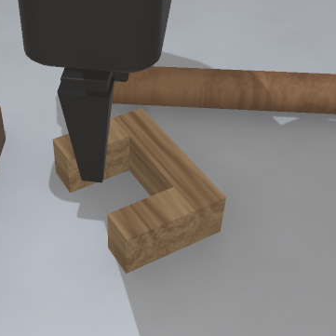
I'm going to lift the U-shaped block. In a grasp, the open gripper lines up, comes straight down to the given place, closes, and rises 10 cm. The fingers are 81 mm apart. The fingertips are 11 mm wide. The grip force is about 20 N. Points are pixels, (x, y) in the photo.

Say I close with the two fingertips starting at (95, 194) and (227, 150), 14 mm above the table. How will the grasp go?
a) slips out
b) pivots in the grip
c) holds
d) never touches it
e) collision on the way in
c
